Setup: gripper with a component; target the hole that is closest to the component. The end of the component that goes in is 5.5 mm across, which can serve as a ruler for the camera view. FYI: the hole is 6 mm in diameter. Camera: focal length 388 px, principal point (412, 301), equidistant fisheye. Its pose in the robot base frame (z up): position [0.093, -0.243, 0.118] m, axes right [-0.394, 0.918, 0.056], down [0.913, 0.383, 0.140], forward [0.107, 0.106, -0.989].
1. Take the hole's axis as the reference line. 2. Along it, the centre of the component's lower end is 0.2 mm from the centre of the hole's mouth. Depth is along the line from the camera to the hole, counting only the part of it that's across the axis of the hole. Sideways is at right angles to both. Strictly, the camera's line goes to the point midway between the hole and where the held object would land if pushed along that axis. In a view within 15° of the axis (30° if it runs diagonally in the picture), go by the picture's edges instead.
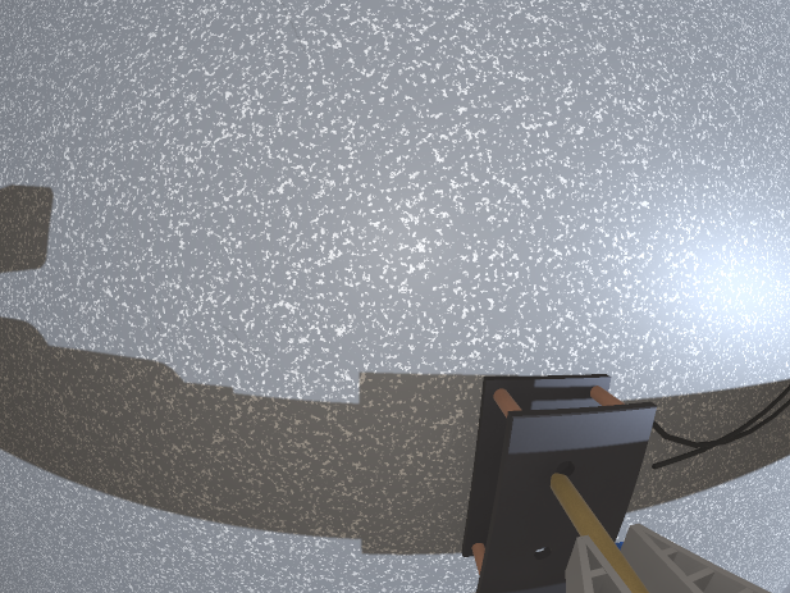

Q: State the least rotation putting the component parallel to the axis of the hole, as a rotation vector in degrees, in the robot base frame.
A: [-1, 0, 0]
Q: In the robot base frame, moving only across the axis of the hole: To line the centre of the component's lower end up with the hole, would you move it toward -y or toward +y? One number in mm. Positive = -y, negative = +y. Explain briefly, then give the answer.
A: Move to the right ≈ 3.4 mm, along [-0.87, 0.49, 0.00]
Move further from the camera ≈ 0.3 mm, along [0.49, 0.87, 0.00]
y: 3.4 × 0.49 + 0.3 × 0.87 = 1.9 mm
Answer: -1.9
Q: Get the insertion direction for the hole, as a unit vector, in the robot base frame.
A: [0.00, 0.00, -1.00]
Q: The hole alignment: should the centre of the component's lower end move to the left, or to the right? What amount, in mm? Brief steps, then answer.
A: Tip at (555, 476), hole at (565, 469)
Gap along the axis ≈ 0.2 mm
Pushed straight in, it lands at (555, 476)
Its miss has a component of 12.3 px to the left
Scale that way ≈ 3.57 px/mm
Offset = 12.3 / 3.57 = 3.4 mm
Answer: Right, 3.4 mm
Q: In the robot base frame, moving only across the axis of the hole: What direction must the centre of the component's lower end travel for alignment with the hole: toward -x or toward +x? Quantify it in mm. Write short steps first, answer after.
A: Move to the right ≈ 3.4 mm, along [-0.87, 0.49, 0.00]
Move further from the camera ≈ 0.3 mm, along [0.49, 0.87, 0.00]
x: 3.4 × -0.87 + 0.3 × 0.49 = -2.8 mm
Answer: -x, 2.8 mm
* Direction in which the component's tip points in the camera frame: [-0.04, -0.14, 0.99]
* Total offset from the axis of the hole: 3.4 mm
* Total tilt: 1°
